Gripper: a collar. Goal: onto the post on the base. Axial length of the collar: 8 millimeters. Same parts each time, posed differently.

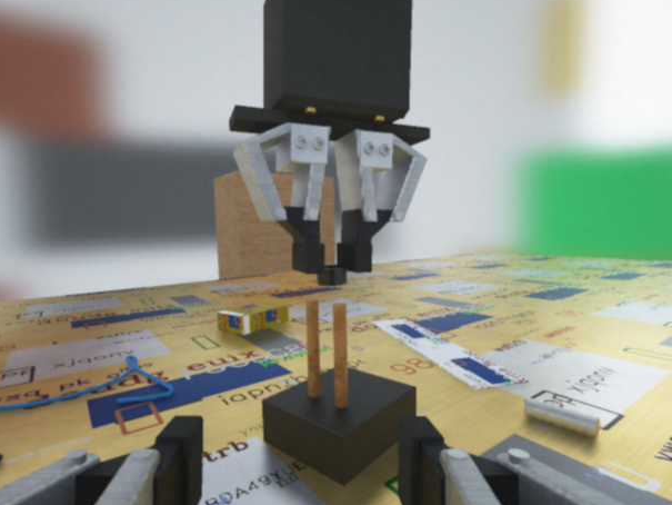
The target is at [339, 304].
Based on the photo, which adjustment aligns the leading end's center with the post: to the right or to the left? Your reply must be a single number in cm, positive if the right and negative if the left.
0.3

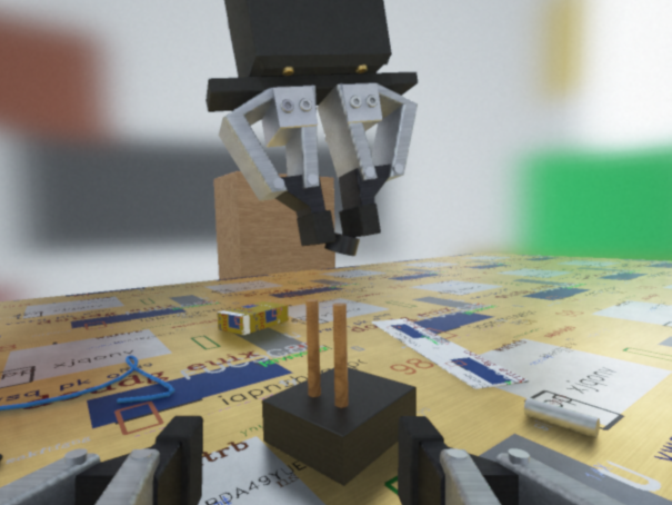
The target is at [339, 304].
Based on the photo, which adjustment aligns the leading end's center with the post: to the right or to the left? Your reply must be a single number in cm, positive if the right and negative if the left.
-0.1

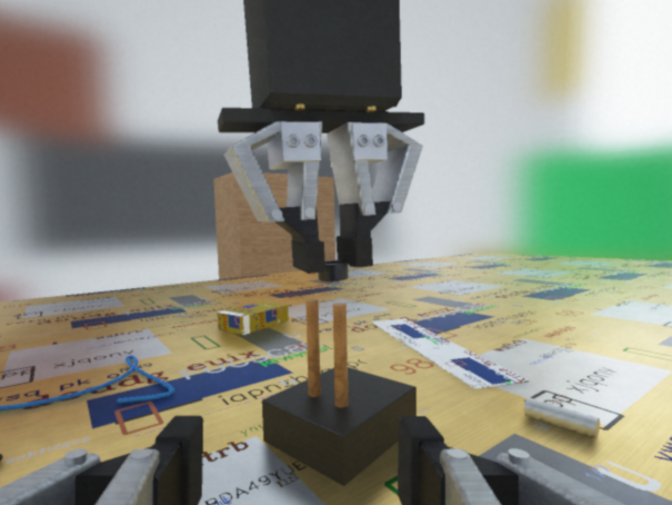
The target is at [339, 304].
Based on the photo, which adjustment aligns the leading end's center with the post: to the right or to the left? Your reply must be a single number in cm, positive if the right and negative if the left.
0.3

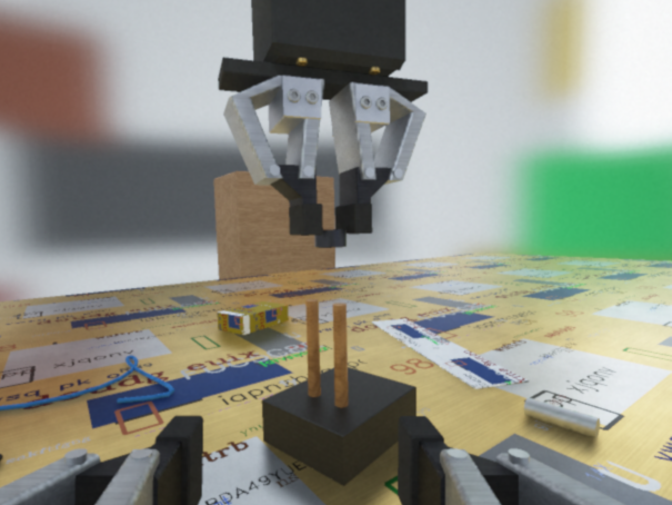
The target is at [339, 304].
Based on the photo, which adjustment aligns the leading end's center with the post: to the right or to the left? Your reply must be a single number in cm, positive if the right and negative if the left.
0.4

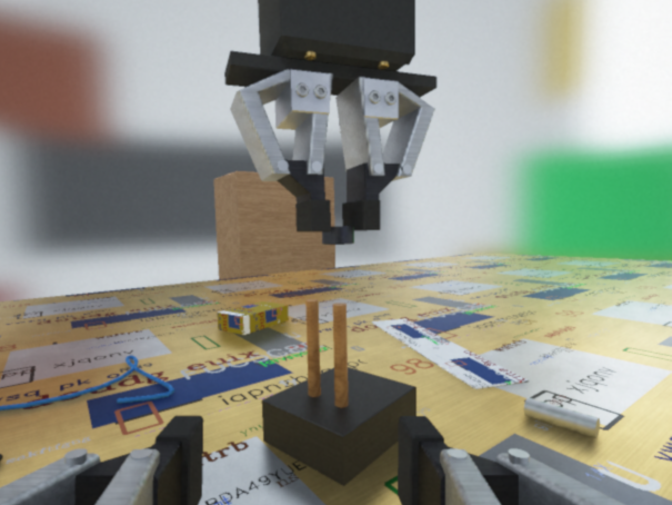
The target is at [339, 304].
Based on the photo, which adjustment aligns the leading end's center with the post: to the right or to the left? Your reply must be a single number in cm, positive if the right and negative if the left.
0.0

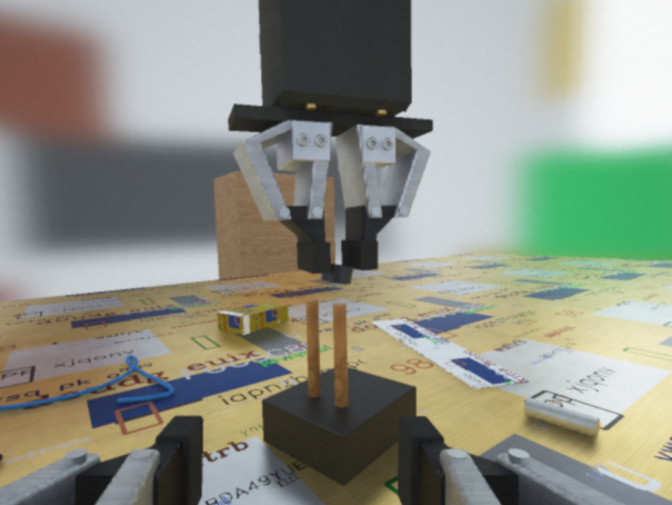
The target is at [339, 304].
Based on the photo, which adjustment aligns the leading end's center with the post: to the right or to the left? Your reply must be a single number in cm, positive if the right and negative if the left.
0.2

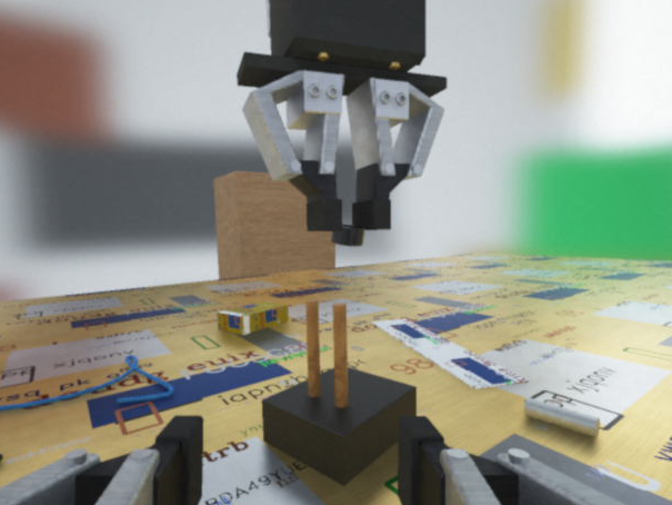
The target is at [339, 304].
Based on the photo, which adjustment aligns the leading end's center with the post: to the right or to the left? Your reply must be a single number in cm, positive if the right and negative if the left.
-0.4

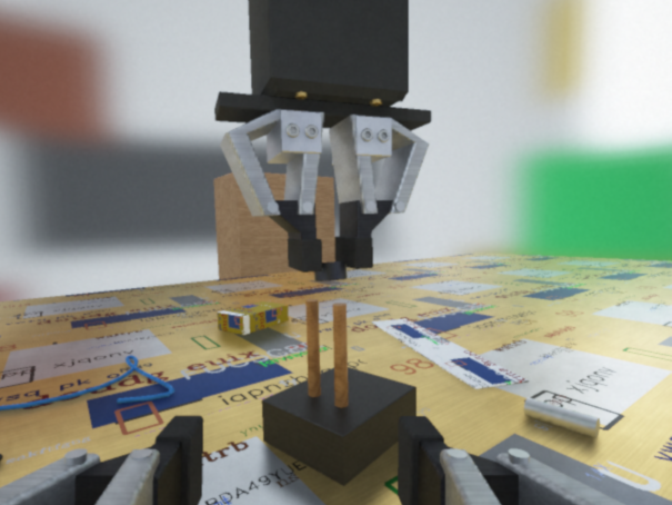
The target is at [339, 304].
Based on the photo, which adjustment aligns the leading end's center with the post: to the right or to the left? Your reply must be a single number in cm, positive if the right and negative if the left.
0.4
